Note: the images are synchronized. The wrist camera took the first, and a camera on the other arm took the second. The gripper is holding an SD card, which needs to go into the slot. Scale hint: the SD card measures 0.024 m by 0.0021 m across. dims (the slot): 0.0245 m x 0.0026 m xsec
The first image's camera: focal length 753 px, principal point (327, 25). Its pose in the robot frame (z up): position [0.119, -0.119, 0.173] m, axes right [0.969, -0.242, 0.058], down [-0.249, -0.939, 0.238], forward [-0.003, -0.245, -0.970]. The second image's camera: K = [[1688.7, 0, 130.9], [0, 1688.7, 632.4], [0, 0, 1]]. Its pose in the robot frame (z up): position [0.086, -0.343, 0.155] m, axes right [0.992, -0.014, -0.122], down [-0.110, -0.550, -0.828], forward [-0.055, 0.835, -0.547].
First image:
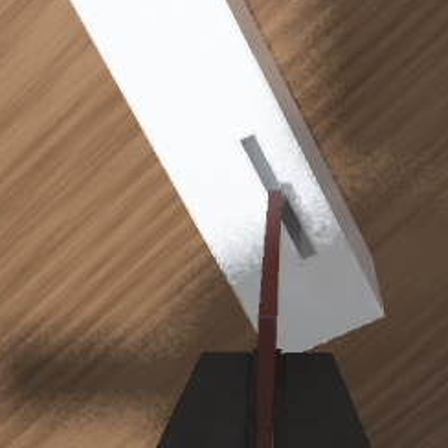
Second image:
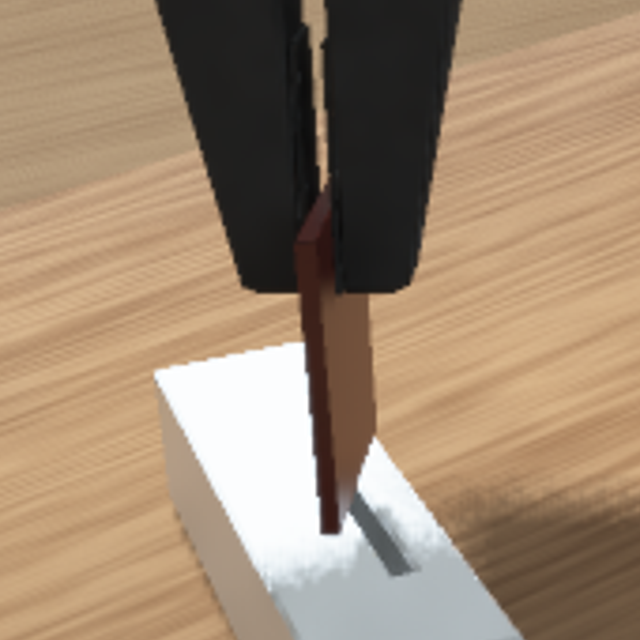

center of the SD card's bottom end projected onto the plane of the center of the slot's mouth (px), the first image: (273, 232)

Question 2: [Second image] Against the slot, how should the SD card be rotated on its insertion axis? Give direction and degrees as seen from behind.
Anticlockwise 27°

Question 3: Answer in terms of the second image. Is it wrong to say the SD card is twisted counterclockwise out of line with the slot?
Yes
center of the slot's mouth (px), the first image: (278, 200)
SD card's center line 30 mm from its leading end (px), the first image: (265, 394)
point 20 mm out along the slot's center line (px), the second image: (360, 358)
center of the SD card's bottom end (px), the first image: (273, 258)
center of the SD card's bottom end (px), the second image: (350, 480)
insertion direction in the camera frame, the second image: [0.12, 0.83, 0.55]
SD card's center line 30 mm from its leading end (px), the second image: (329, 214)
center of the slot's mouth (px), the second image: (368, 518)

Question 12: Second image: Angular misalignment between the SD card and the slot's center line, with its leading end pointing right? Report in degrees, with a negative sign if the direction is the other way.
1
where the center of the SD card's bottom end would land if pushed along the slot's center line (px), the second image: (354, 545)
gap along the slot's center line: 8.3 mm
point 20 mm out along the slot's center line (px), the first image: (277, 265)

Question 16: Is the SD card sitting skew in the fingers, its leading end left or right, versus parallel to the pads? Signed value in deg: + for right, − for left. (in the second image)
1

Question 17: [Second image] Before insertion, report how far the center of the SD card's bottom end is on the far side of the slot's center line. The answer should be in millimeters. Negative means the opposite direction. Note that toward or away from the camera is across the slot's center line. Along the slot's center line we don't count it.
-5.7

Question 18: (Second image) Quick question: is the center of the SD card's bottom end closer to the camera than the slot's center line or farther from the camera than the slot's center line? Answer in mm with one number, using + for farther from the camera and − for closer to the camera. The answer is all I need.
-5.7
